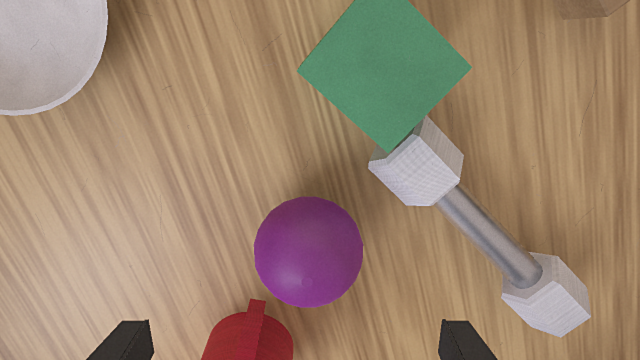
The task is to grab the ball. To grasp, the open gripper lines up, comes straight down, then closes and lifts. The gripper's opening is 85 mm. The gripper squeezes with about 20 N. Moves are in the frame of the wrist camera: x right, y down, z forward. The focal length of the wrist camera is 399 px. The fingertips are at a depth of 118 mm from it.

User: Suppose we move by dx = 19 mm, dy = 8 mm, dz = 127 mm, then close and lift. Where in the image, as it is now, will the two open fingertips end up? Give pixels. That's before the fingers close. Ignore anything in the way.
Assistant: (270, 267) and (408, 267)

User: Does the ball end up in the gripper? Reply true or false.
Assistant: false

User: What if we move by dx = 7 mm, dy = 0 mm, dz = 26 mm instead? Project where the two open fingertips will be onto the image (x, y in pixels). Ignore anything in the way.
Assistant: (202, 307) and (437, 307)
